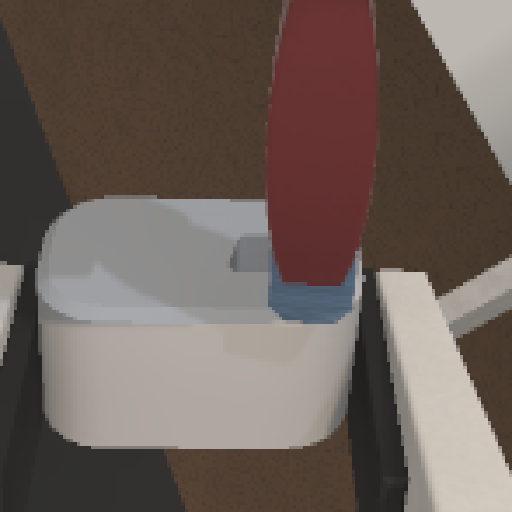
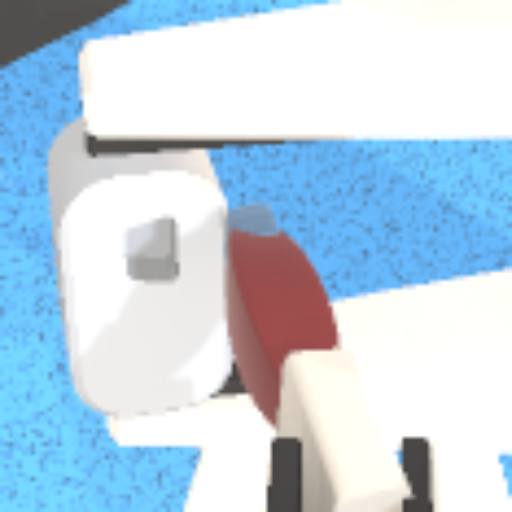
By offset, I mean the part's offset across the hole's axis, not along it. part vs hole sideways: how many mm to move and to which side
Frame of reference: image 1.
4.2 mm, left

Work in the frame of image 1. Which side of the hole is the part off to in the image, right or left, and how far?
Right, 4.2 mm

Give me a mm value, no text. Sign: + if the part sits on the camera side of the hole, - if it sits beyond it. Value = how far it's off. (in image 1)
9.6

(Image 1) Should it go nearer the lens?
No

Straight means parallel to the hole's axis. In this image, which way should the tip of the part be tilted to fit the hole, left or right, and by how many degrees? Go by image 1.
Left, 2 degrees

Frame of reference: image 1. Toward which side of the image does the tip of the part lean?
Right

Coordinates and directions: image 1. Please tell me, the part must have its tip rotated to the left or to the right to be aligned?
To the left.
